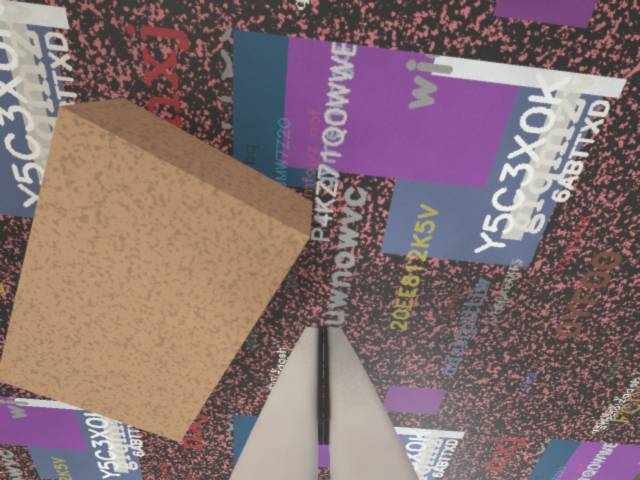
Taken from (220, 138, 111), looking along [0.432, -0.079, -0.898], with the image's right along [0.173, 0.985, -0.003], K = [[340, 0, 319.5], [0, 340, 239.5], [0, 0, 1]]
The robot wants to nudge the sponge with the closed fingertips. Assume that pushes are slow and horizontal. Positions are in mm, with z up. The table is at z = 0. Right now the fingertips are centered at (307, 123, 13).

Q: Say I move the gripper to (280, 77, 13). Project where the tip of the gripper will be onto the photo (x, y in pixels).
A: (178, 295)

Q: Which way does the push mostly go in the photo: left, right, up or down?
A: left

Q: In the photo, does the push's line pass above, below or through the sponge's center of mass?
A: Through it

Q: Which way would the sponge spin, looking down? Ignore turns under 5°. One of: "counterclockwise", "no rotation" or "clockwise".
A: no rotation
